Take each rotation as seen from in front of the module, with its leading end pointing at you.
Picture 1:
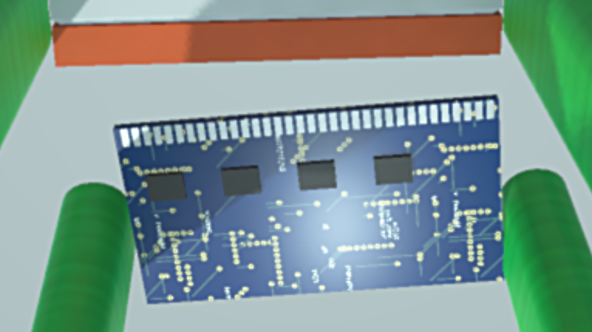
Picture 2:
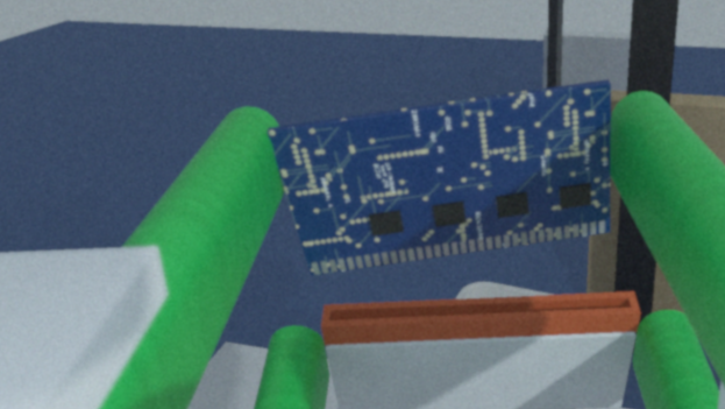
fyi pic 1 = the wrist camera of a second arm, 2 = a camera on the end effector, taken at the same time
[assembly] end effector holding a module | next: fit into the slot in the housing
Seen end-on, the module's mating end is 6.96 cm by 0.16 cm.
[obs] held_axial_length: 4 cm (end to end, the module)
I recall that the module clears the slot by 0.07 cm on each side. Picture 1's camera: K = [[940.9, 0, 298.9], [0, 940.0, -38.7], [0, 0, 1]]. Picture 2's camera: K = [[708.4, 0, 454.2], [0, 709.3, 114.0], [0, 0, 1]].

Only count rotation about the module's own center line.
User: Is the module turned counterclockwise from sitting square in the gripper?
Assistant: No

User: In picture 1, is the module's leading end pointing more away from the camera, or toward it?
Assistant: Toward
